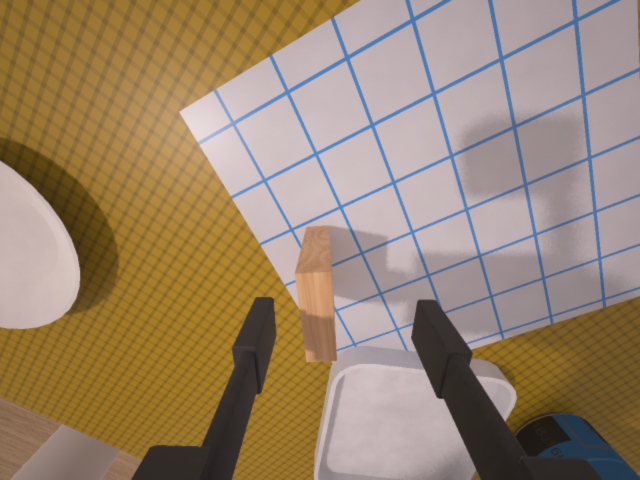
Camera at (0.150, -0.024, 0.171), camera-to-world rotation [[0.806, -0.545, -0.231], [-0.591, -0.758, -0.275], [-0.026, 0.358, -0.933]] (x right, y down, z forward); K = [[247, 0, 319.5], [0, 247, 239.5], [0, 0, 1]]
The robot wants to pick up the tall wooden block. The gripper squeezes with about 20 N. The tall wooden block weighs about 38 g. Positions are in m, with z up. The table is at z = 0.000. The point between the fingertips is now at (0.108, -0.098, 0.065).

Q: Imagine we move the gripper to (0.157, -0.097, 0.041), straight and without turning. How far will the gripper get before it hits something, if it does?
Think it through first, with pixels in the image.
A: Path of the gripper's tip: (344, 318) to (411, 248)
Height above the table: 0.065 m to 0.041 m
After 0.018 m, a finger hits the tall wooden block at (299, 275).
Answer: About 0.018 m

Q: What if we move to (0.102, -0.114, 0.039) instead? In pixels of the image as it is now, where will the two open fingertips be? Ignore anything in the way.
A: (291, 311) and (402, 313)

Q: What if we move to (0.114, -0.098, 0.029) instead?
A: (292, 277) and (402, 279)
